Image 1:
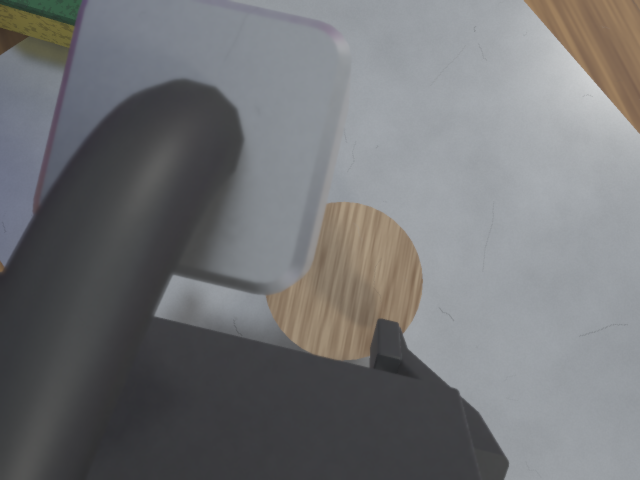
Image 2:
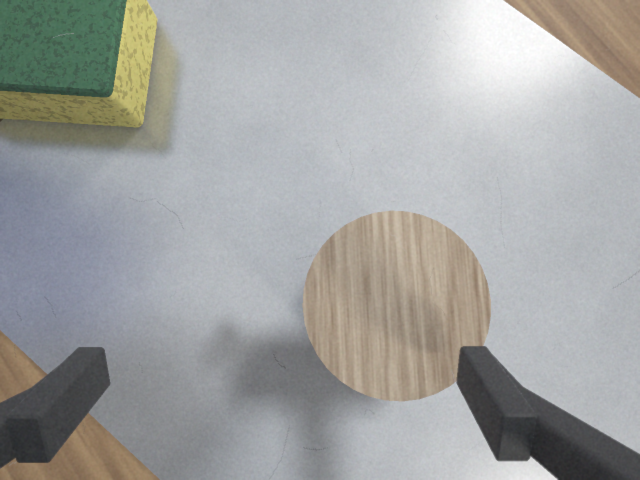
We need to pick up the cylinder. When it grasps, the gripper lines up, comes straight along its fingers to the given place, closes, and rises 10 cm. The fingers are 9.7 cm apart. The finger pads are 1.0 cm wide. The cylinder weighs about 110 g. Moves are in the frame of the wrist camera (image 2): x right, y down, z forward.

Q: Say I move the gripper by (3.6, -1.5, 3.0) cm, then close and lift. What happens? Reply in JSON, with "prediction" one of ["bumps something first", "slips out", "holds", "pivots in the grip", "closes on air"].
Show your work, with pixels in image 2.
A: Open fingertips: (254, 296) and (529, 295)
Their height above the table: 5.3 cm
Way in: clear.
The fingers overlap it by 2.0 cm from their tips.
Width at the pads: 5.8 cm
Once gripped, the pads press on it head-on.
Weight: about 110 g
Center of mass: (380, 302)
The pads can hold that.
Answer: {"prediction": "holds"}
